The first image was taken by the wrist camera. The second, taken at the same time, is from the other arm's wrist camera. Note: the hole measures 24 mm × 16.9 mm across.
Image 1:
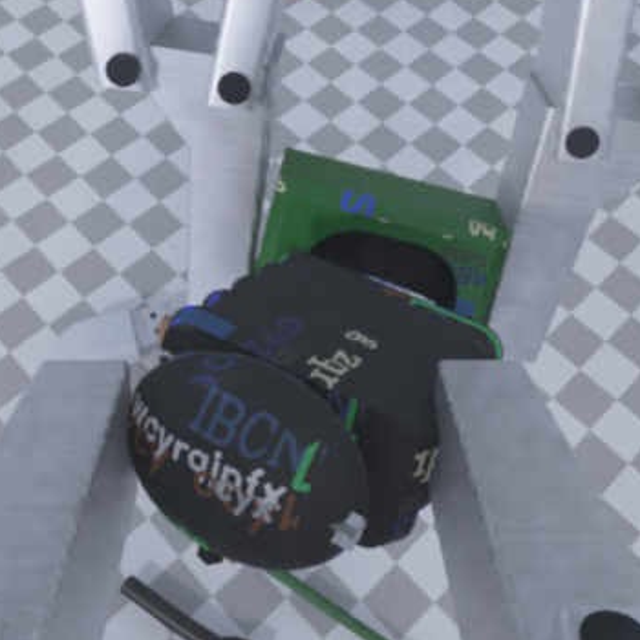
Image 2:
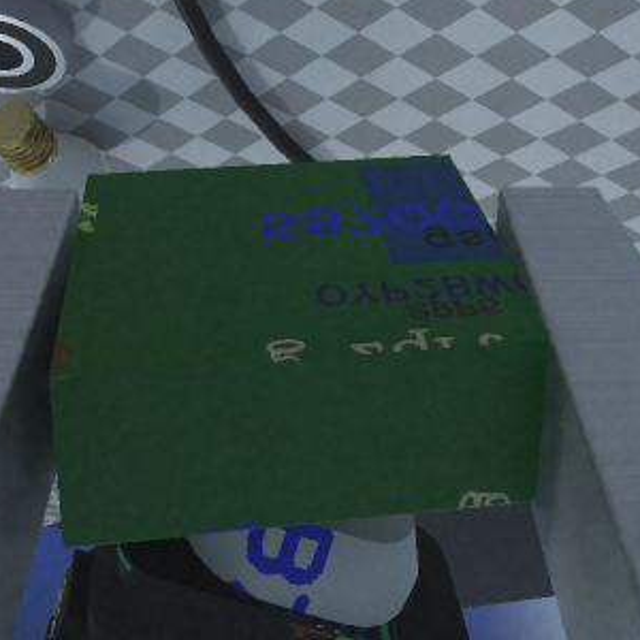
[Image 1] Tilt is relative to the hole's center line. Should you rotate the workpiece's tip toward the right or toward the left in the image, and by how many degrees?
Toward the left, 22.5°
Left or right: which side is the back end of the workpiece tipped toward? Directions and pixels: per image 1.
Left
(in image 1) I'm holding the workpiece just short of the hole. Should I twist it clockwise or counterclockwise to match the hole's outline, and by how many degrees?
Clockwise, 1.8 degrees.
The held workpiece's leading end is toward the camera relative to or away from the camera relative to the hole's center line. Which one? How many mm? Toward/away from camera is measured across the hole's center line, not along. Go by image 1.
away, 3 mm
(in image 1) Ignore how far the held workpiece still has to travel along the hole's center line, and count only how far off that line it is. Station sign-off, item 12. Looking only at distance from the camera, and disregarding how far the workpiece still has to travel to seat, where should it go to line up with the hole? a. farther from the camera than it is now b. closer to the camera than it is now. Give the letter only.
b
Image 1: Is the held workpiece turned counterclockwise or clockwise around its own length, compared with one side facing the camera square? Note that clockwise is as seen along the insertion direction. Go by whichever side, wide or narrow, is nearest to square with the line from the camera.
counterclockwise
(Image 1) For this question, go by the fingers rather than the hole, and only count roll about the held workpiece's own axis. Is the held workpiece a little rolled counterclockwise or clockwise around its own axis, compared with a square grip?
clockwise
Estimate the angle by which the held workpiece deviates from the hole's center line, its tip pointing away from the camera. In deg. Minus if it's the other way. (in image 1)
10.9
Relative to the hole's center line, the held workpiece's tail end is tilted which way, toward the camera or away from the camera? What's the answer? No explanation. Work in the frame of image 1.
toward
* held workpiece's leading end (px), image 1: (393, 326)
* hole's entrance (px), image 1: (377, 288)
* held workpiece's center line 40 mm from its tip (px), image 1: (255, 446)
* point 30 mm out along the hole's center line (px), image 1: (385, 400)
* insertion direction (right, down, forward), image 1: [0.04, -0.35, 0.94]
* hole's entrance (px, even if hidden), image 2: (299, 427)
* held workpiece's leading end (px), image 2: (326, 482)
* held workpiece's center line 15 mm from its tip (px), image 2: (259, 615)
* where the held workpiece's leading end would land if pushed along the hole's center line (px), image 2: (326, 411)
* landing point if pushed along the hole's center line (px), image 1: (390, 302)
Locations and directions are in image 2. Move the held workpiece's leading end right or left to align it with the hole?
left
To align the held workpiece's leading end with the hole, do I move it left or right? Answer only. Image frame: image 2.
left
